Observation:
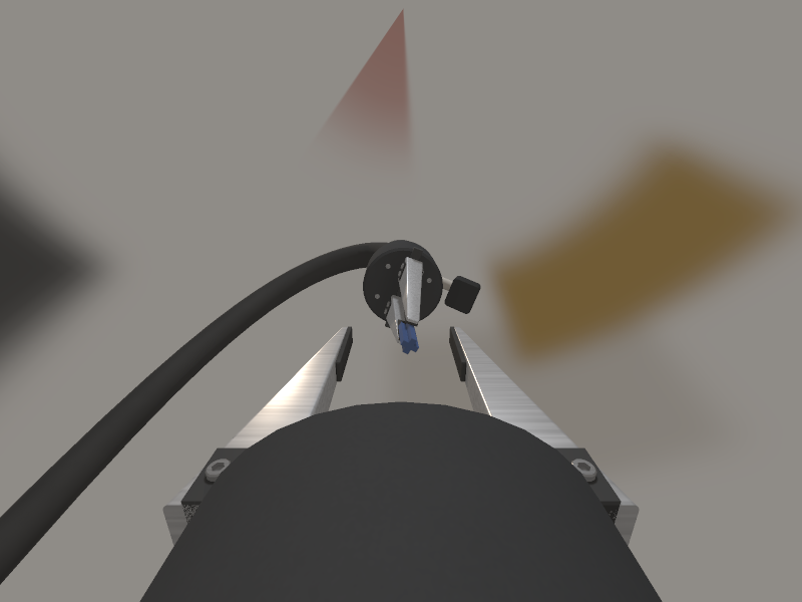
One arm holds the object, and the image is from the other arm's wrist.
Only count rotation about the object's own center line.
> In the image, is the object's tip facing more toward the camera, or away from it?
Toward
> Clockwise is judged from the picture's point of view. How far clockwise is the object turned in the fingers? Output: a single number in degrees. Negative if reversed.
+11
